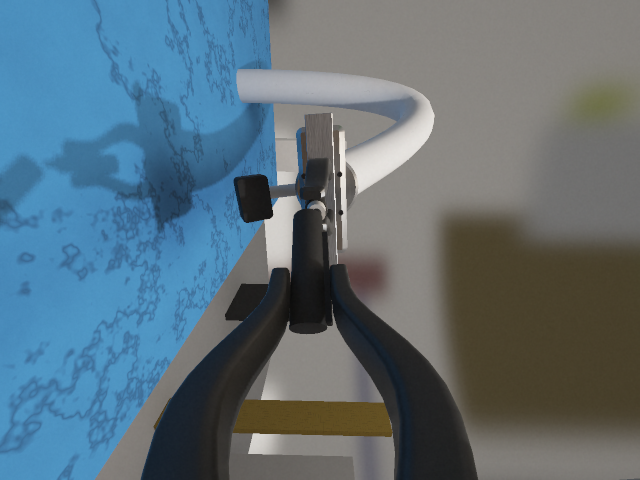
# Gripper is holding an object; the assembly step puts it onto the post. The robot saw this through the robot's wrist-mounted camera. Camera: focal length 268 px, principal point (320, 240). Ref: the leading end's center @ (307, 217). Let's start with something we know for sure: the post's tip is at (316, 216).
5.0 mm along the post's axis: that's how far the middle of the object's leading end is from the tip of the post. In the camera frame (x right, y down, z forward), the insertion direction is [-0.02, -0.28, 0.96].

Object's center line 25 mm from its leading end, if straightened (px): (306, 229)
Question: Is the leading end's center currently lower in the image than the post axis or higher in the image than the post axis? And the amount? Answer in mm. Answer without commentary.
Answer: 0 mm
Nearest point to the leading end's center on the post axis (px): (316, 218)
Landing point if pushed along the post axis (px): (308, 216)
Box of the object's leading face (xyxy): [293, 208, 322, 226]
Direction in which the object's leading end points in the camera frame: [-0.03, -0.82, 0.58]
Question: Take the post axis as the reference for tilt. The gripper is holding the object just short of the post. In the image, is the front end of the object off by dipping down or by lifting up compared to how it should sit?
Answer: up
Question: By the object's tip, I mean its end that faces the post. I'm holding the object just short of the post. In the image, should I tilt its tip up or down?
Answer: Down
